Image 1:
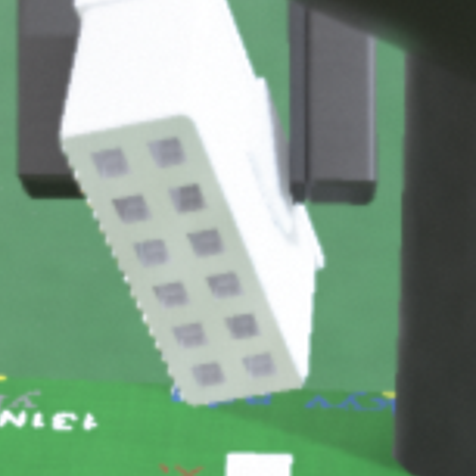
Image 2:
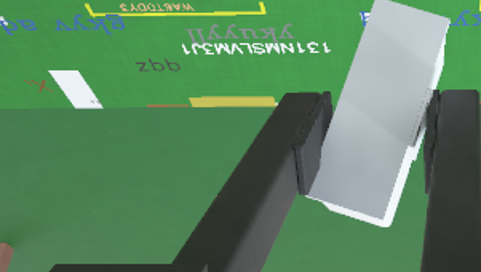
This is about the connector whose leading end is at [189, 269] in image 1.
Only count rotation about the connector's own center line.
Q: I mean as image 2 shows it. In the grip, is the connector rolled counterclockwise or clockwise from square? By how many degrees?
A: 18 degrees clockwise
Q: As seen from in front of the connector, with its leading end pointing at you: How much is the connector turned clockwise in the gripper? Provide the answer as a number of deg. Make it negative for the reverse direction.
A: -18
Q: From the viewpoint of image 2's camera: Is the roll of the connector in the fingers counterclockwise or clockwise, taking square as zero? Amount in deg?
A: 18 degrees clockwise
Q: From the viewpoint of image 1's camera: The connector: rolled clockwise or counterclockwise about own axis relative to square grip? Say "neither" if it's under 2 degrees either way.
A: Counterclockwise
